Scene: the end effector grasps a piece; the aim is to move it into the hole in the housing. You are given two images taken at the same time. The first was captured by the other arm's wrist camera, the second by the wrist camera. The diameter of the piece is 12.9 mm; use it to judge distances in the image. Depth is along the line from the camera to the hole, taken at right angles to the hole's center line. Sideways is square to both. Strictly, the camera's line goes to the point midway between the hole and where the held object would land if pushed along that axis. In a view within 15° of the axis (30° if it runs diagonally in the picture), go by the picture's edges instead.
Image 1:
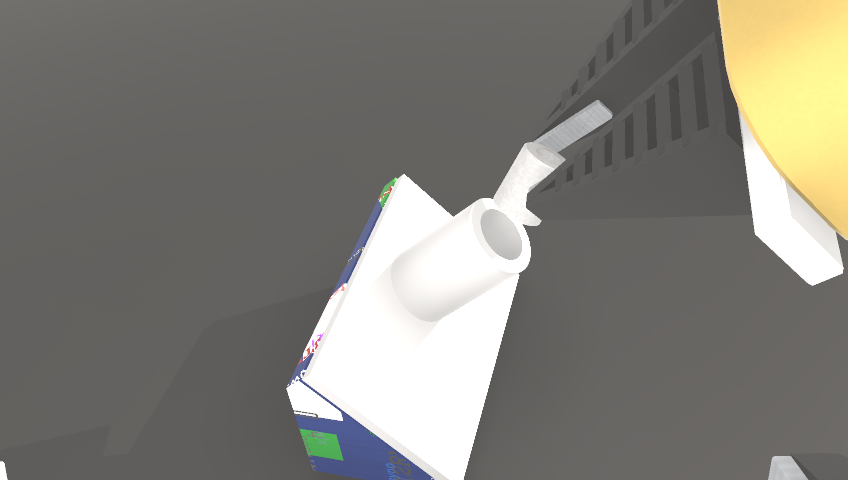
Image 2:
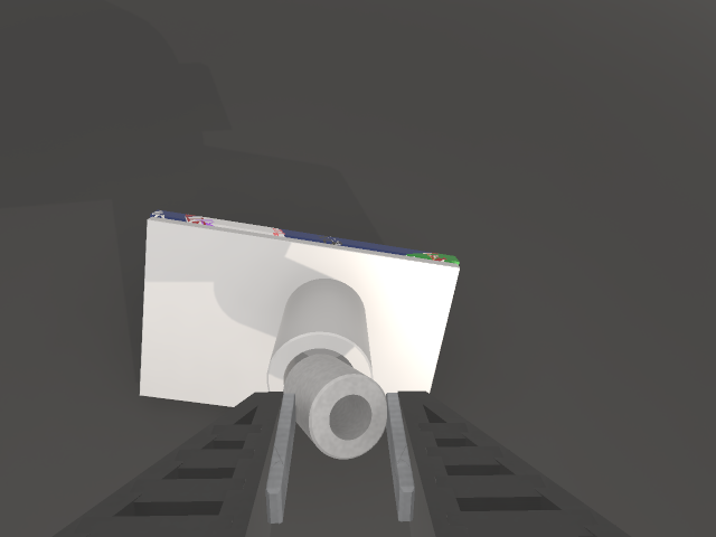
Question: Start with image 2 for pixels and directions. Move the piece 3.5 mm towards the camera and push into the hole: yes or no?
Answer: No. That move goes the wrong way. Swing the piece's back end 19.2° left and 17.1° away from the camera, pivoting on its leading end. Shift the piece 3.5 mm away from the camera. Then guide it straight in.
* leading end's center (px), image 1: (516, 209)
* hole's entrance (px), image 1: (501, 234)
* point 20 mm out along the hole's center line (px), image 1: (560, 196)
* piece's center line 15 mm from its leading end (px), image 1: (547, 158)
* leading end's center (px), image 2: (318, 389)
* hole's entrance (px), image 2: (320, 381)
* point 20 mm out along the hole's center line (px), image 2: (315, 446)
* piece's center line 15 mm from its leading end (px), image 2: (349, 416)
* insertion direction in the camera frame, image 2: [-0.03, -0.31, 0.95]
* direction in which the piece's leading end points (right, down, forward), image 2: [-0.38, -0.04, 0.92]
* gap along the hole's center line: 9.0 mm
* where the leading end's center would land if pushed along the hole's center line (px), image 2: (320, 365)
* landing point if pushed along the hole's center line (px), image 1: (491, 226)
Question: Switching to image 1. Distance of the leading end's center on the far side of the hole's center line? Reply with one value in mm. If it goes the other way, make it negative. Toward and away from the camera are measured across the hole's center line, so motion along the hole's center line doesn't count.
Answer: -1.9
